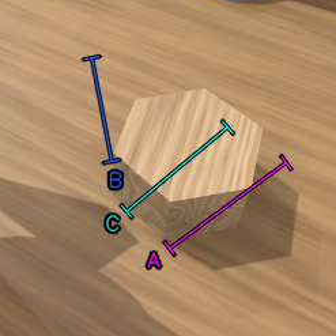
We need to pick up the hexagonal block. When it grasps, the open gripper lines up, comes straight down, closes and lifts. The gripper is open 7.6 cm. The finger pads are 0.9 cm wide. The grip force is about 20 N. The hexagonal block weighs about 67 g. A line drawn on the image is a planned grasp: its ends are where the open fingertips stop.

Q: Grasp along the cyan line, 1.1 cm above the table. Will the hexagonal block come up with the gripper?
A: Yes.
